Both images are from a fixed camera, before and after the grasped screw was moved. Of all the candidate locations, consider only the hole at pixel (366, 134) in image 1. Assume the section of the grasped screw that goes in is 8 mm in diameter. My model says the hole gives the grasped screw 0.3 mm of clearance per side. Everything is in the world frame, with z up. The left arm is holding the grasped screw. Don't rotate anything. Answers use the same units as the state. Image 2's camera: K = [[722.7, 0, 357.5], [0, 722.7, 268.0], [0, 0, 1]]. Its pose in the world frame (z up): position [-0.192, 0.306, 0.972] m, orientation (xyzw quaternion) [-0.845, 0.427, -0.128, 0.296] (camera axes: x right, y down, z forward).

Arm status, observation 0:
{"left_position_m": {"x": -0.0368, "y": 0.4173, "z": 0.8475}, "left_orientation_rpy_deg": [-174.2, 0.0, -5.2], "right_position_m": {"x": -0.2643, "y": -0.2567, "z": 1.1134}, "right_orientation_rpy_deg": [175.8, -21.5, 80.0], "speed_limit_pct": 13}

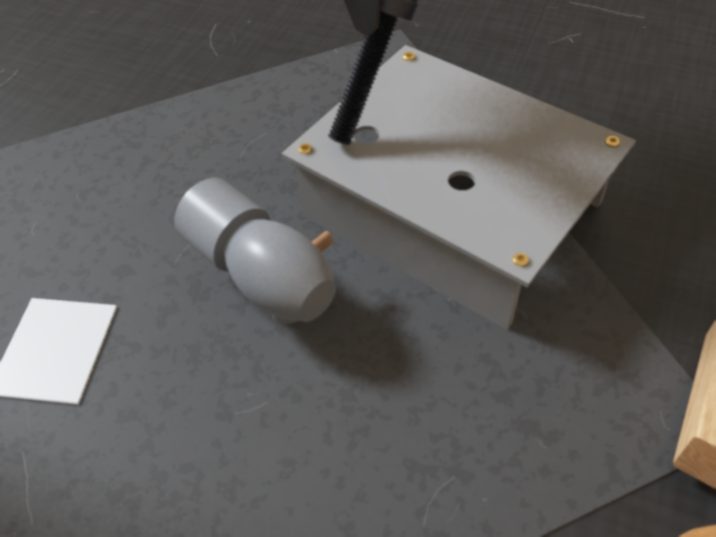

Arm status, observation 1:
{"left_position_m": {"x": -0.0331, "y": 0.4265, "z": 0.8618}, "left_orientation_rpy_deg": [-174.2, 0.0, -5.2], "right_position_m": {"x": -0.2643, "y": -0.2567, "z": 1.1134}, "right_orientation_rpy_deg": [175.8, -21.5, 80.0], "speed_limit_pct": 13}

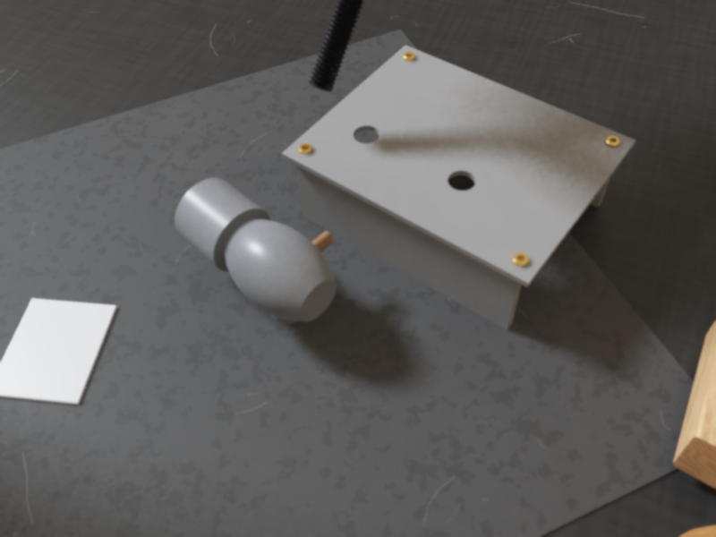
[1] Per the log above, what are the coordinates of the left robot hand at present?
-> {"x": -0.0331, "y": 0.4265, "z": 0.8618}
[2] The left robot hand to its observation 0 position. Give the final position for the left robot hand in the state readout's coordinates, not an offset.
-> {"x": -0.0368, "y": 0.4173, "z": 0.8475}
